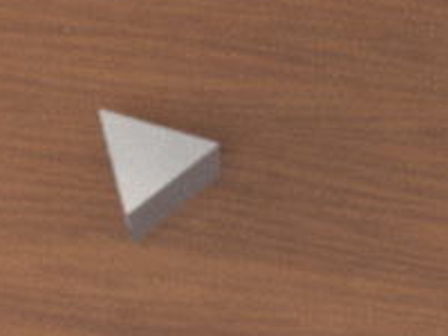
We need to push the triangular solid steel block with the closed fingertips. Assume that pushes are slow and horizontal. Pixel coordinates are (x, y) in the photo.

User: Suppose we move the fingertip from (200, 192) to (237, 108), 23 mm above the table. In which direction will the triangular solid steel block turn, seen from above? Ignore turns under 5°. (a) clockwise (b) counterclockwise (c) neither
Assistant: b

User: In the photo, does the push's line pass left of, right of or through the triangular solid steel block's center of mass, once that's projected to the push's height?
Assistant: Right of it

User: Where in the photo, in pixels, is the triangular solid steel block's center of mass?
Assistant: (150, 170)

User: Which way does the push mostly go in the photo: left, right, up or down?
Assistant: up
